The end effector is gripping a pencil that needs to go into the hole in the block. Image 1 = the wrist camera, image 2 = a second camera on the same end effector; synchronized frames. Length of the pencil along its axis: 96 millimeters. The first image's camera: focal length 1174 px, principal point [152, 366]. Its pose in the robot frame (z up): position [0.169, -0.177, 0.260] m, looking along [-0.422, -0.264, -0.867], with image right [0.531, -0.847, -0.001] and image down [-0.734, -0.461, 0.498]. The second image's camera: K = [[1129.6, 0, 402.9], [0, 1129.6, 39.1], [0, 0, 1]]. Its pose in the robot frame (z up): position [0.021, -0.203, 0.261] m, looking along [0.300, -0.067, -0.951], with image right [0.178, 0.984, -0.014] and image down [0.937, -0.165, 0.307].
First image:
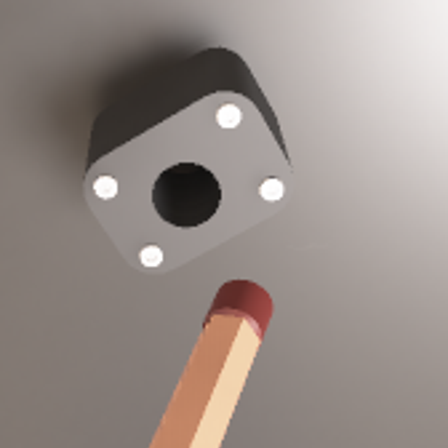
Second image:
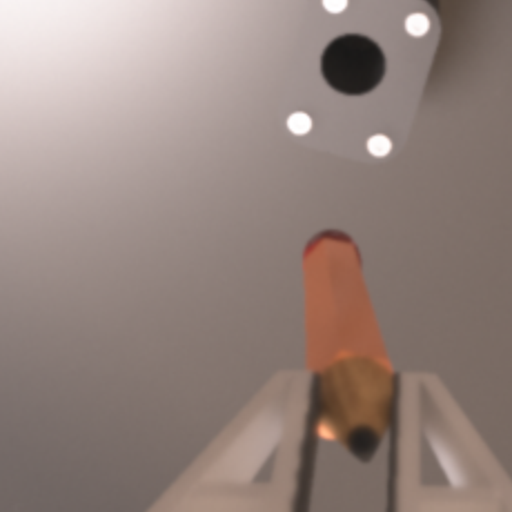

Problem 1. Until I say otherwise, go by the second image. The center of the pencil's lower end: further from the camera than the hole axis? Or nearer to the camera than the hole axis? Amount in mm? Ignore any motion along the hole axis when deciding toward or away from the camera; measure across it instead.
11 mm further
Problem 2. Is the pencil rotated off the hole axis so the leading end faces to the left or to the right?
Left
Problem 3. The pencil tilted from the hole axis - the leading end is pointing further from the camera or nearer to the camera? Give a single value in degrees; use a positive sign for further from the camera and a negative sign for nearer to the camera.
20
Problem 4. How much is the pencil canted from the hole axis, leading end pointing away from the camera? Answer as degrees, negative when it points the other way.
20
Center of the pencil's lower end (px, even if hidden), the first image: [245, 300]
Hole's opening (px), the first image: [186, 195]
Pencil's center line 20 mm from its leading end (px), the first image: [211, 381]
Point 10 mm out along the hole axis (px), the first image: [187, 214]
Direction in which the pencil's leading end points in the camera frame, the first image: [0.30, -0.62, 0.73]
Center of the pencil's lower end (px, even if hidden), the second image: [331, 256]
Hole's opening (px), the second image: [353, 64]
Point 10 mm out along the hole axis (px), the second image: [350, 80]
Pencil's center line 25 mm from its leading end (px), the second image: [336, 285]
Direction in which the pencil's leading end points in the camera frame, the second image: [-0.09, 0.03, 1.00]
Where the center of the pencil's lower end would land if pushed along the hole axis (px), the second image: [352, 112]
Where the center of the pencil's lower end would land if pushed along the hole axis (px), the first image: [224, 158]
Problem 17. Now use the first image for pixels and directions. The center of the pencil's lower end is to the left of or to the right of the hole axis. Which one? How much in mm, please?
8 mm right
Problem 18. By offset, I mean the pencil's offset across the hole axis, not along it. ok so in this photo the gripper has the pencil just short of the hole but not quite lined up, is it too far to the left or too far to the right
too far to the right
